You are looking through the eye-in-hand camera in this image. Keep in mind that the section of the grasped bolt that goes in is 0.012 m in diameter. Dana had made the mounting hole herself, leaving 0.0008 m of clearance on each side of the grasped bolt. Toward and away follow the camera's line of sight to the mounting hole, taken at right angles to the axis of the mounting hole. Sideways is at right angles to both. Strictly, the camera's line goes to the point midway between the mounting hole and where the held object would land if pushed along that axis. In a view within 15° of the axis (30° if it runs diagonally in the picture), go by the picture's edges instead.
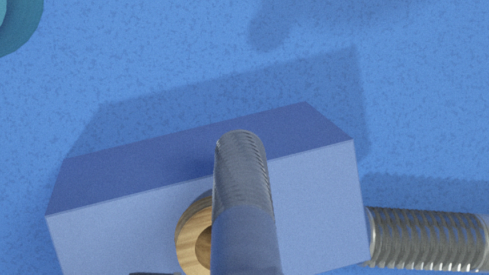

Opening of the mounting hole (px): [222, 247]
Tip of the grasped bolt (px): [239, 151]
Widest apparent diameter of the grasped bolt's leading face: 49 px
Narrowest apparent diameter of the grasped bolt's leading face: 45 px
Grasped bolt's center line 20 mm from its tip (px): [241, 192]
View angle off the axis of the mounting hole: 28°
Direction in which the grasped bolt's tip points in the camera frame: [0.00, -0.37, 0.93]
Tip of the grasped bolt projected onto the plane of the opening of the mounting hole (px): [238, 149]
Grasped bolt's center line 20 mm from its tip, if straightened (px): [257, 181]
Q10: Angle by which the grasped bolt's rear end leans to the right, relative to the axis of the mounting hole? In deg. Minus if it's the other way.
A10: -11
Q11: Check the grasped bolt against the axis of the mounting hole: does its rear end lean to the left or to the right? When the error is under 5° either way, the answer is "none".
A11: Left
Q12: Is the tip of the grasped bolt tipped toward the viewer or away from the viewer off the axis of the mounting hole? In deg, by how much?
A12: 3° toward
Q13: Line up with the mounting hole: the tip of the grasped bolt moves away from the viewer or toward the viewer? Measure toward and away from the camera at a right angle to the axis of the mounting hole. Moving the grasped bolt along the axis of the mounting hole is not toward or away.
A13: Away
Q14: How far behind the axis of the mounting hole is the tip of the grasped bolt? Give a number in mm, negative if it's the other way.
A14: -21.7
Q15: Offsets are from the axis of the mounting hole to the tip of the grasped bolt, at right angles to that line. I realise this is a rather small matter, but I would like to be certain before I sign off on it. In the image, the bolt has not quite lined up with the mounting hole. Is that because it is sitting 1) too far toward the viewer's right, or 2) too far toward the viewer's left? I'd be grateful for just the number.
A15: 1
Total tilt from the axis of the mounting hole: 11°
